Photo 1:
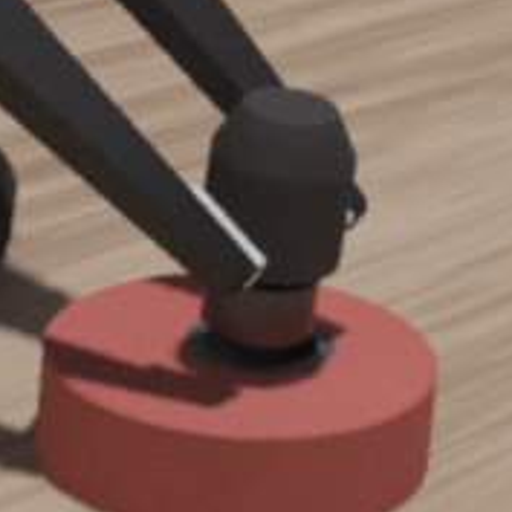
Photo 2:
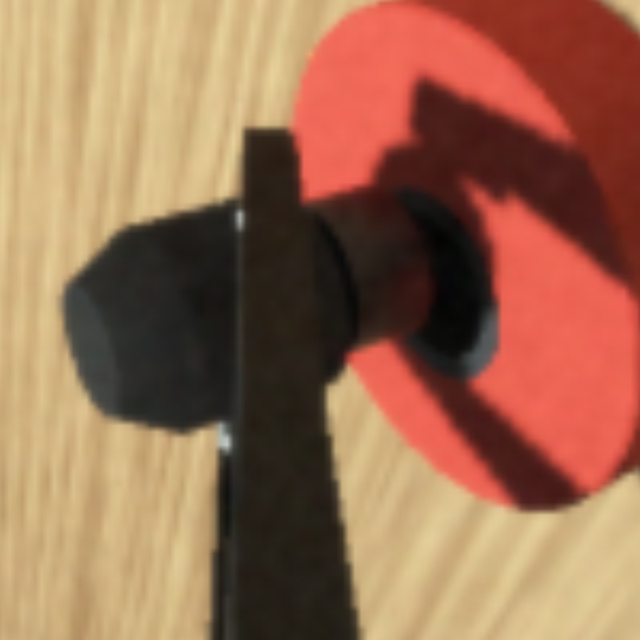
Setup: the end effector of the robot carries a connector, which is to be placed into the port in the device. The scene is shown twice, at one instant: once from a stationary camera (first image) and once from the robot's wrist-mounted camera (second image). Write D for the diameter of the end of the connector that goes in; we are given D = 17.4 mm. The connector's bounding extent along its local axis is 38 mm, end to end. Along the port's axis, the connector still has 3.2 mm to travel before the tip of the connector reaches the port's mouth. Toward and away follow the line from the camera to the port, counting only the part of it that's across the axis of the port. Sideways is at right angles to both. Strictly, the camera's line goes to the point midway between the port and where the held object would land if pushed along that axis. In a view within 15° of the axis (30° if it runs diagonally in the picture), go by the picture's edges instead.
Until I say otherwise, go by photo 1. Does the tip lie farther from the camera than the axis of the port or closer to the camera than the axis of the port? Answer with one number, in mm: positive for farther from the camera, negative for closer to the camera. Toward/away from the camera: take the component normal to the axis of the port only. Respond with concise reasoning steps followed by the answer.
Photo 1: tip at (253, 335), port at (260, 342)
Photo 2: tip at (406, 252), port at (432, 284)
Let g be the gap along the axis, d the offset away from photo 1's camera, and s the offset to the right in photo 1
s ≈ -1.2 mm
In photo 1 it looks 0.9 mm out along the axis: 0.92 g + 0.4 d = 0.9
In photo 2 it looks -4.5 mm across the axis (down is positive): 0.93 d - 0.36 s = -4.5
Solving: g = 3.3 mm, d = -5.3 mm
=> -5.3
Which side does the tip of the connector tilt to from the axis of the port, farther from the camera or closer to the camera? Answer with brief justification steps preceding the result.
If it were straight, the connector would be seen about 67° from end-on
It's seen about 64° from end-on
Its tail end leans 67 - 64 = 3° closer to the camera, so its tip points farther from the camera
=> farther
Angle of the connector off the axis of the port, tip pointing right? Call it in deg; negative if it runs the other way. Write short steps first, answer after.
Tip at (253, 335)
30 mm back along its center line: (283, 152)
If it were straight, that would be at (271, 147)
The difference has a component of 13.3 px right
At about 6.68 px/mm, that's 13.3 / 6.68 = 2.0 mm
Its tail end leans asin(2.0 / 30) = 4° that way, so its tip points left
=> -4
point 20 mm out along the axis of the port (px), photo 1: (272, 219)
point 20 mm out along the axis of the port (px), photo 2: (284, 348)
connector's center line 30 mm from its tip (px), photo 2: (158, 329)
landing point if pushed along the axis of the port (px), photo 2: (429, 242)
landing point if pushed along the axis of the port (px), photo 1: (251, 355)
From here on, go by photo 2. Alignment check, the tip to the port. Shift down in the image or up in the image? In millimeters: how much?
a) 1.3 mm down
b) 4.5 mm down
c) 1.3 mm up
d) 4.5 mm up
b
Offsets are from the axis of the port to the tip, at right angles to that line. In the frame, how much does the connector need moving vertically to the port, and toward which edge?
4.5 mm, toward the bottom edge
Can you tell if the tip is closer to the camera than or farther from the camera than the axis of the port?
closer
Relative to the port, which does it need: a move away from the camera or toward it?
away
